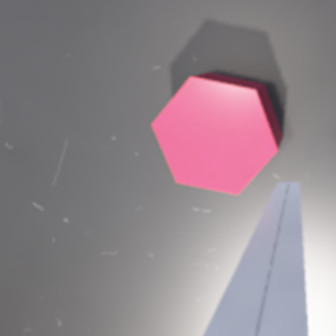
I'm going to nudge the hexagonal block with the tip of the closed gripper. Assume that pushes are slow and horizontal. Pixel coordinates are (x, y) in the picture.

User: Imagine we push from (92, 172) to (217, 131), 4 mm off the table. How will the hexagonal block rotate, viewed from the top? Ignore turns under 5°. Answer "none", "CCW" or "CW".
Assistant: none
